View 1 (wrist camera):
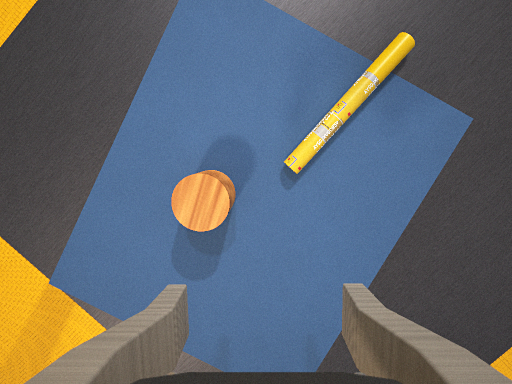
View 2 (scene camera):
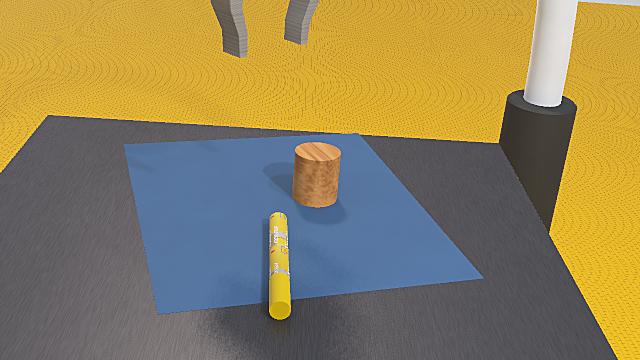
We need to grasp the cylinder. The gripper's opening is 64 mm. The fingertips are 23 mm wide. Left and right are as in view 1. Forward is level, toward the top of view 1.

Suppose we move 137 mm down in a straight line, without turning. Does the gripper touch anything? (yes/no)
yes
